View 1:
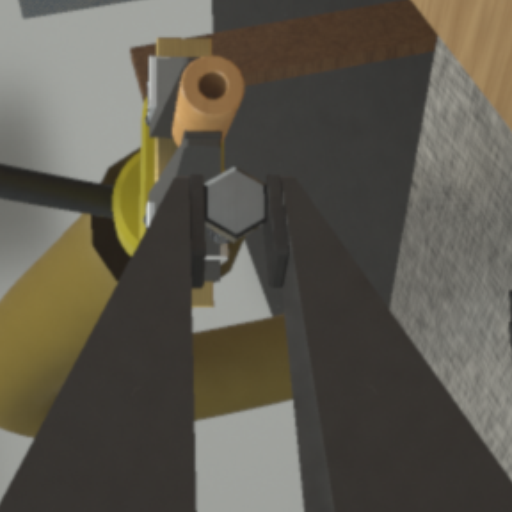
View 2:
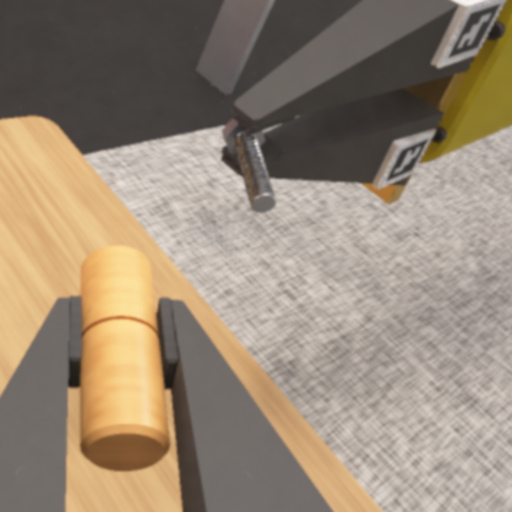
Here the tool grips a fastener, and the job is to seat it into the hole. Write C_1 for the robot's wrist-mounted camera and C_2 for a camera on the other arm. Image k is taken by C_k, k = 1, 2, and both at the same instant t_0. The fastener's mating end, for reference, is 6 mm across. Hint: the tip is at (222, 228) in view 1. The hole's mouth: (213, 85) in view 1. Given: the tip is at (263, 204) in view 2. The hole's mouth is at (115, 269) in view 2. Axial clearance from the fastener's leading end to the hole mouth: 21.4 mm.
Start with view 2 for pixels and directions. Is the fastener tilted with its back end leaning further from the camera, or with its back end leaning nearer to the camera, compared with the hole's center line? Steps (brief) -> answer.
Tip at (263, 204)
20 mm back along its center line: (248, 150)
If it were straight, that would be at (247, 153)
The difference has a component of 2.5 px nearer to the camera
At about 3.22 px/mm, that's 2.5 / 3.22 = 0.8 mm
Its back end leans asin(0.8 / 20) = 2° that way, so its tip points further from the camera
Answer: Nearer
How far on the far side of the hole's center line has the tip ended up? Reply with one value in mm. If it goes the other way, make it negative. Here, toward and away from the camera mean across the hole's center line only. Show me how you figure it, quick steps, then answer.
View 2: tip at (263, 204), hole at (115, 269)
View 1: tip at (222, 228), hole at (213, 85)
Let g be the gap along the axis, d the offset away from view 2's camera, and s the offset to the right in view 2
s ≈ 33.5 mm
In view 2 it looks 13.2 mm out along the axis: 0.71 g - 0.69 d + 0.13 s = 13.2
In view 1 it looks 9.4 mm across the axis (right is positive): 1.0 d = 9.4
Solving: g = 21.6 mm, d = 9.4 mm
Answer: 9.4
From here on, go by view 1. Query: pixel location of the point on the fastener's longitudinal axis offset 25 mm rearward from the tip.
(233, 206)
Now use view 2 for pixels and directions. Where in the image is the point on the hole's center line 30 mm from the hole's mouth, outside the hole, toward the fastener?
(110, 179)
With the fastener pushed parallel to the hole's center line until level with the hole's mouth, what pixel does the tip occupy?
(285, 271)
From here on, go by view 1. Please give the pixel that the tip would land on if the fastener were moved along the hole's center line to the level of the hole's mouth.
(211, 242)
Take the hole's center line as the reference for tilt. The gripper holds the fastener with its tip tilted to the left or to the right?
The tip is tilted to the right.
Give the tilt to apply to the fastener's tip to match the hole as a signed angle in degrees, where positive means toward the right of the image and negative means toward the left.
-2°
